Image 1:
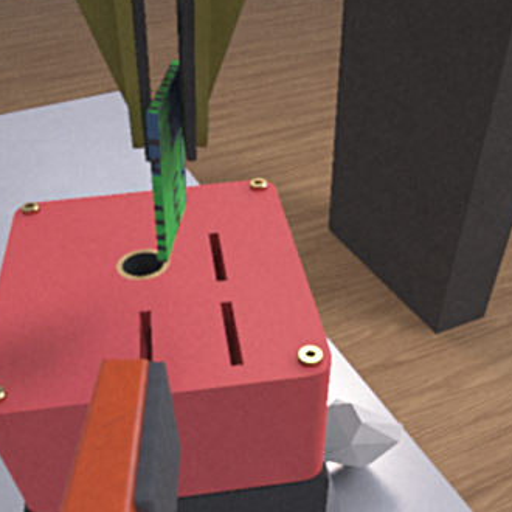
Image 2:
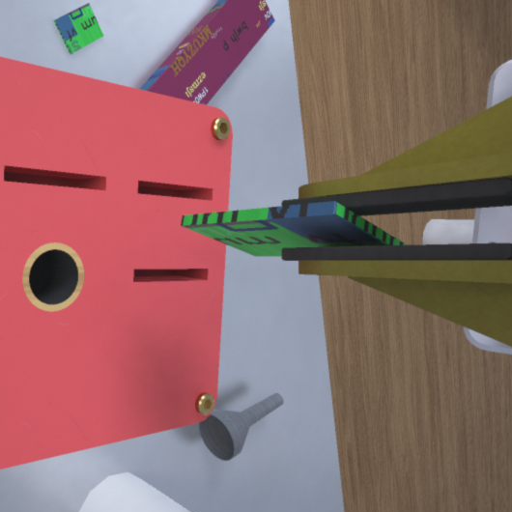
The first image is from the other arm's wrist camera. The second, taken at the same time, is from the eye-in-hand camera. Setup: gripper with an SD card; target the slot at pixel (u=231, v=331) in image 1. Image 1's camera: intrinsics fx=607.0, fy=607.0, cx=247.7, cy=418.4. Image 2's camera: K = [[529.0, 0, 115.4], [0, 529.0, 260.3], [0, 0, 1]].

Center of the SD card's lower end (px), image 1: (173, 231)
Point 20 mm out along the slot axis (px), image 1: (226, 264)
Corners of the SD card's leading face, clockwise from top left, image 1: (178, 202), (186, 203), (167, 263), (158, 262)
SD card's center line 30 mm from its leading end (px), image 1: (165, 95)
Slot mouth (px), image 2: (177, 191)
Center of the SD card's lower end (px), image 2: (220, 237)
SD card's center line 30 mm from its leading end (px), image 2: (361, 230)
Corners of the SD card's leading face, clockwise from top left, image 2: (181, 215), (255, 247), (254, 256), (179, 225)
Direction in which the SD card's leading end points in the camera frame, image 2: [-0.62, 0.00, 0.79]
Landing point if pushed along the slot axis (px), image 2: (147, 233)
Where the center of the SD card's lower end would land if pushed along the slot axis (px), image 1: (185, 315)
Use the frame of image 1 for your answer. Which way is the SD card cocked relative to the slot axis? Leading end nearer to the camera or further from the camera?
Further
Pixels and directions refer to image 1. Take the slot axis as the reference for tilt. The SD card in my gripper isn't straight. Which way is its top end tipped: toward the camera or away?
Toward the camera.
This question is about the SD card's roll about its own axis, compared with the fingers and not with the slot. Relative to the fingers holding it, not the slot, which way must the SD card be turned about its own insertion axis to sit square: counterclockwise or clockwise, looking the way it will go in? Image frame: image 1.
Counterclockwise
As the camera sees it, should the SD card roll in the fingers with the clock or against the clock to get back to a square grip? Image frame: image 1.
against the clock
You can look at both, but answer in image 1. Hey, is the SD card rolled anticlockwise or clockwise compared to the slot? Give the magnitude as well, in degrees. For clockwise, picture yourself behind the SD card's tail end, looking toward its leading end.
Clockwise, 14°
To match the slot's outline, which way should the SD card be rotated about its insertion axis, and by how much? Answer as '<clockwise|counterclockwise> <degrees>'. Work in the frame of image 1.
counterclockwise 14
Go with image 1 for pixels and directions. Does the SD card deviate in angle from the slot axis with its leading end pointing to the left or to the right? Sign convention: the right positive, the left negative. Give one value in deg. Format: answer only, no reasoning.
-5
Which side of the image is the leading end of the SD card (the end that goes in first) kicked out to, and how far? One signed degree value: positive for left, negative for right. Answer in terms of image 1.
5°
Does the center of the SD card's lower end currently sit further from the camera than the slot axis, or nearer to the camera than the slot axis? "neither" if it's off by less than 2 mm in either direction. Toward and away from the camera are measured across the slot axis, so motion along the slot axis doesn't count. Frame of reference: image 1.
Further
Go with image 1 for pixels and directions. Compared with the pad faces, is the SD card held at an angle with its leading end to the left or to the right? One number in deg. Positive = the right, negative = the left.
0
